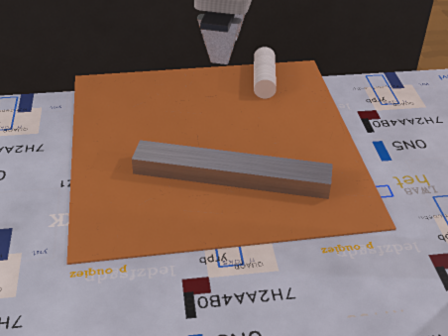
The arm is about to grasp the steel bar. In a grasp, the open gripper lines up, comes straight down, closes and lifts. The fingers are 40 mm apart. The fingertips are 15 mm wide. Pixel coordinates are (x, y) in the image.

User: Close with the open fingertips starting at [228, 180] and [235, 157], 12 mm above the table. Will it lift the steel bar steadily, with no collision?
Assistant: Yes.
